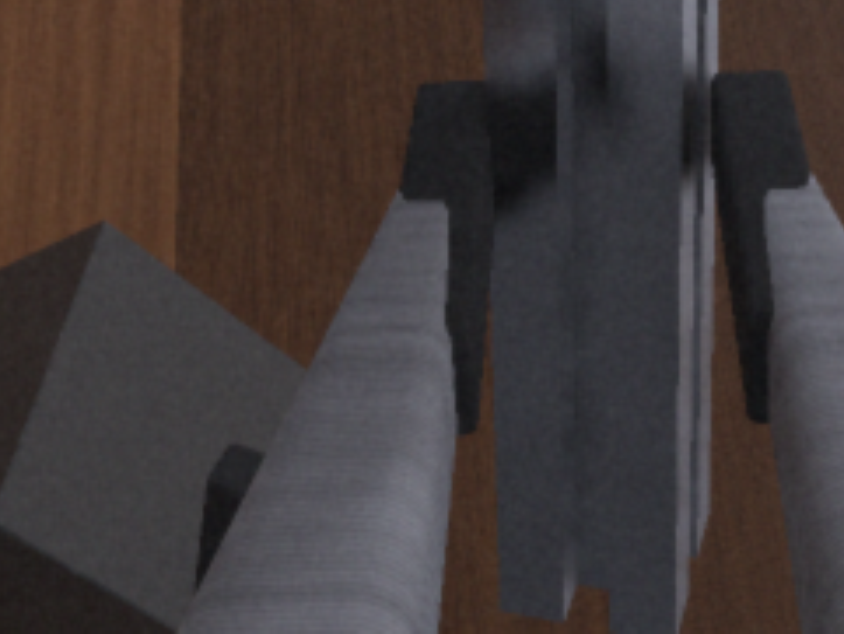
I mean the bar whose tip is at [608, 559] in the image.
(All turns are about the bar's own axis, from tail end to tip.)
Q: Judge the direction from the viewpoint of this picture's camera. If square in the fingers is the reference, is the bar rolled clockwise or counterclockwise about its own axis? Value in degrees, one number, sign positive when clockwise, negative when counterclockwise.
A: +15

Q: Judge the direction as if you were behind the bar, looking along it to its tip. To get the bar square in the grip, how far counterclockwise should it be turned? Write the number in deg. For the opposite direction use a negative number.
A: +15

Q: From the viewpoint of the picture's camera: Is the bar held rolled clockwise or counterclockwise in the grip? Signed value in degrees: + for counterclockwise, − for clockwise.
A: -15

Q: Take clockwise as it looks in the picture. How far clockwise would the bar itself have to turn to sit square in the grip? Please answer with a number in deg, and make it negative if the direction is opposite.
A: -15
